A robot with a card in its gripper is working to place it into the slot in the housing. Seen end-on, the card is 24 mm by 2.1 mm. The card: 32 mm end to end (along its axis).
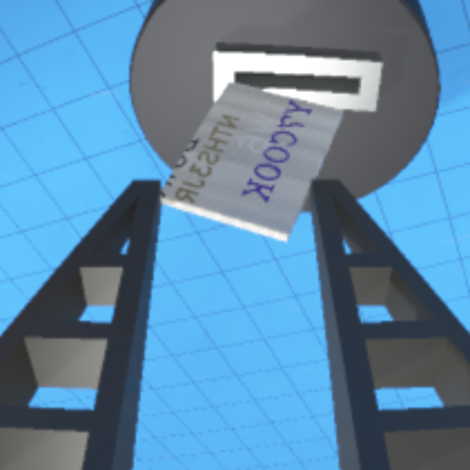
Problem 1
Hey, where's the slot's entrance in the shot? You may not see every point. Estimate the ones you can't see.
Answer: (296, 82)

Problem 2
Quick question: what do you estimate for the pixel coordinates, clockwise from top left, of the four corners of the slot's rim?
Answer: (233, 69), (361, 77), (359, 94), (233, 87)

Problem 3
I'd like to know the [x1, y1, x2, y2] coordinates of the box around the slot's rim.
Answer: [233, 69, 361, 94]

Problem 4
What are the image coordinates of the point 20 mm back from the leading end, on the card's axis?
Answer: (247, 169)

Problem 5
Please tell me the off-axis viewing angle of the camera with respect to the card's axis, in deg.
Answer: 46

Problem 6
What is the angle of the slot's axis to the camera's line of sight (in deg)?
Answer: 32

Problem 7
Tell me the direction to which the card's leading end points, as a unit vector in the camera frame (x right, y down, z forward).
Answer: [0.38, -0.74, 0.55]

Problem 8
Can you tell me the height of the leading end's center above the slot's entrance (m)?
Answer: 0.0059

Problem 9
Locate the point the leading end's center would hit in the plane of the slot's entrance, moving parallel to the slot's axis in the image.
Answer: (285, 82)

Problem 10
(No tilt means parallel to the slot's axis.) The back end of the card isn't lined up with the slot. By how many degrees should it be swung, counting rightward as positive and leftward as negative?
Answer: +17°

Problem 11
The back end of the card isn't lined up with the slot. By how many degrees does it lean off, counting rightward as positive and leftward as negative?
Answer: -17°

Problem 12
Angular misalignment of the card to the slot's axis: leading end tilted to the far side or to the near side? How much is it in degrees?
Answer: 10° to the near side

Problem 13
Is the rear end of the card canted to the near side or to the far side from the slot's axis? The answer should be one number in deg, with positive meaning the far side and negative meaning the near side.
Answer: 10

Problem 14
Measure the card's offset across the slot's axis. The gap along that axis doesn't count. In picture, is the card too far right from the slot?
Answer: No
